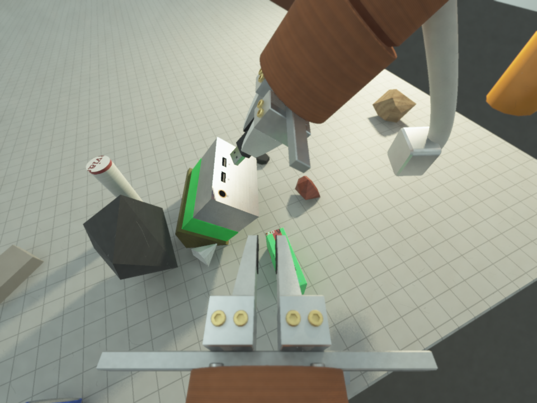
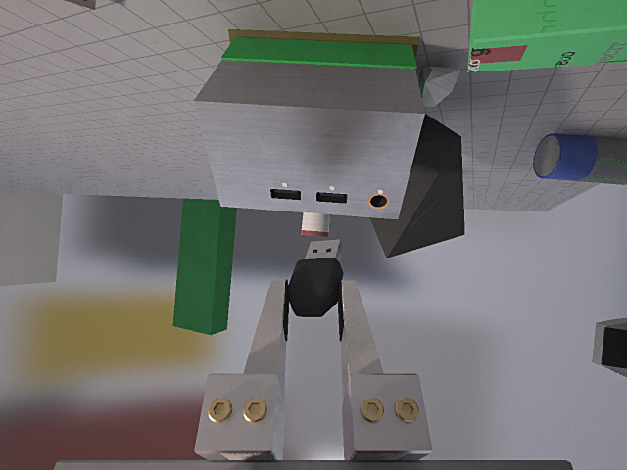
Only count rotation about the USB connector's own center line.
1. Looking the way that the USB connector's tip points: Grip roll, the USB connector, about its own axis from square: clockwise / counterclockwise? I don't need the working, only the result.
counterclockwise

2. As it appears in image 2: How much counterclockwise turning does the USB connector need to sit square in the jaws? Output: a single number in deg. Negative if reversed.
-18

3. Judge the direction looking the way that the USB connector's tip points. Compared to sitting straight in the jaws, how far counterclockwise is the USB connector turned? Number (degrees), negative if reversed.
18

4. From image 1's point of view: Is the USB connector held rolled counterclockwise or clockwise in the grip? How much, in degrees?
counterclockwise, 18 degrees
